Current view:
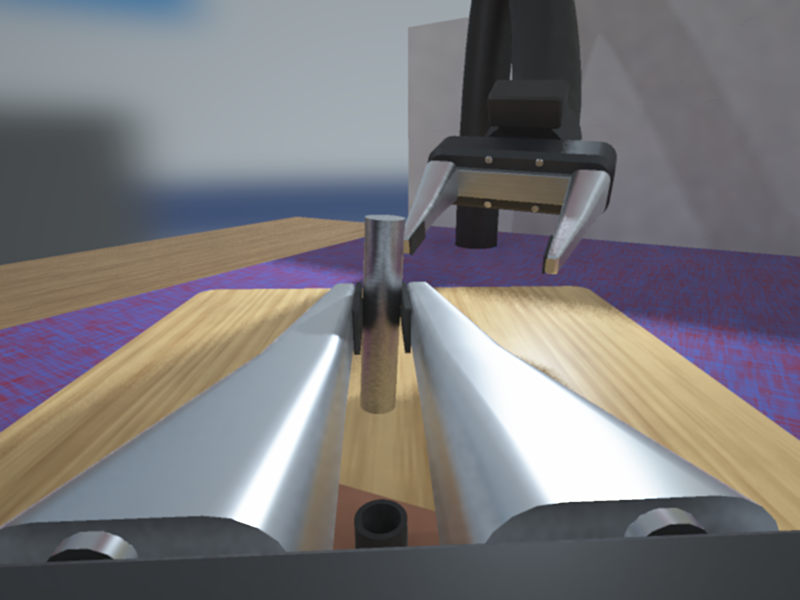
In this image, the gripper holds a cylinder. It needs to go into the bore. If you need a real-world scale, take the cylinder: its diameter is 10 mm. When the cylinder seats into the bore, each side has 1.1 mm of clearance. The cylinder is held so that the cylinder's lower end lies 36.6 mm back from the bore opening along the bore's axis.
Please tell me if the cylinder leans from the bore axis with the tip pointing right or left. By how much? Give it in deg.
Left, 3°
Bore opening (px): (380, 518)
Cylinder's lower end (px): (377, 404)
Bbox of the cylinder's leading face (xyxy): [359, 395, 395, 414]
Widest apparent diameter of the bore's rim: 41 px
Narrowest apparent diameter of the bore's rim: 30 px
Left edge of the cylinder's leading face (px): (359, 404)
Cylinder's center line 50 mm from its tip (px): (384, 225)
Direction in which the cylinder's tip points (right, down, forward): [-0.05, 0.95, 0.29]
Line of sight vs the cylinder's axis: 60°
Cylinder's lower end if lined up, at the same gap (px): (378, 409)
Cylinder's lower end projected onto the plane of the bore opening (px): (380, 511)
